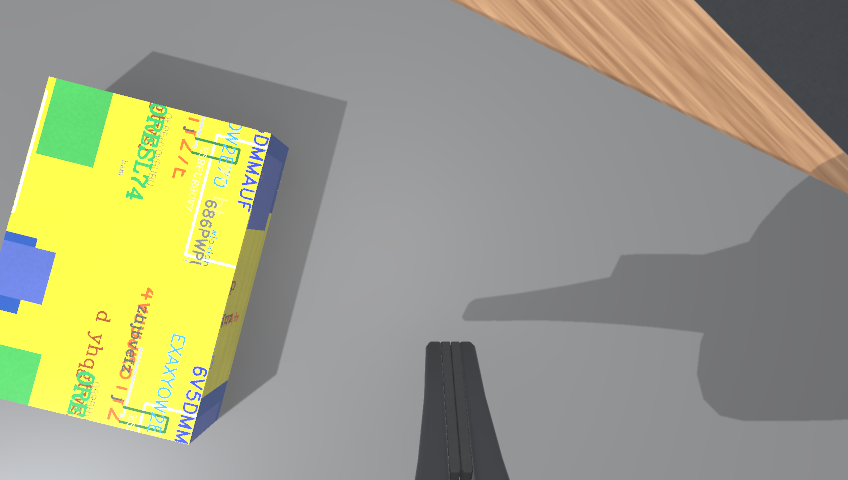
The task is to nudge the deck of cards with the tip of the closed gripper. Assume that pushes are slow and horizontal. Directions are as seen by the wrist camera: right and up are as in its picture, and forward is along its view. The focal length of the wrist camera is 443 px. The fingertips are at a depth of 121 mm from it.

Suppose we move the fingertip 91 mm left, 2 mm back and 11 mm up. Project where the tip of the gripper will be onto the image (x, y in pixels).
(111, 308)

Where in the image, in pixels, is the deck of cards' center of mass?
(138, 259)

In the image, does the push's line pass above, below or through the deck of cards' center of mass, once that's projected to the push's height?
Below it

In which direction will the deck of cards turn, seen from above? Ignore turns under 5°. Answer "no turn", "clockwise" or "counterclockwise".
clockwise
